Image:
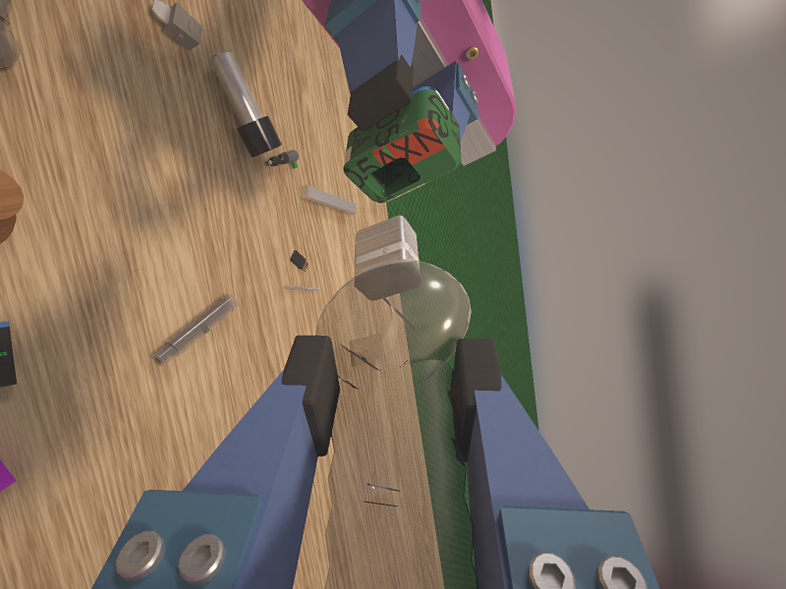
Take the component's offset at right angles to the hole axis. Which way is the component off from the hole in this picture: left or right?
left
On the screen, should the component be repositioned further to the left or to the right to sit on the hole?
It should be repositioned further to the right.
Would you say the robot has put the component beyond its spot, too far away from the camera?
No
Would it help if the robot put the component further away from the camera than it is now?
Yes
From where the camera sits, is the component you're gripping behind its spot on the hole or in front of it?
In front
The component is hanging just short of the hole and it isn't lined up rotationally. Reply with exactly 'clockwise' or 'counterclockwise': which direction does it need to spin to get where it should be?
counterclockwise
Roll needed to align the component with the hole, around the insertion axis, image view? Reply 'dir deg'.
ccw 9.0
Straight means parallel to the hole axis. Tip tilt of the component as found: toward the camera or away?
As found, the tip is tilted 3.6° away from the camera.
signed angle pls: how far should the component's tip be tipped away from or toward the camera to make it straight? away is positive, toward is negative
-3.6°
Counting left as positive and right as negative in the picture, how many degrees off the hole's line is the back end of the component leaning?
-4.4°
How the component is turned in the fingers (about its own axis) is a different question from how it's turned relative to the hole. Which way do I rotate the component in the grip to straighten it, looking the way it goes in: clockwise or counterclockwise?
clockwise
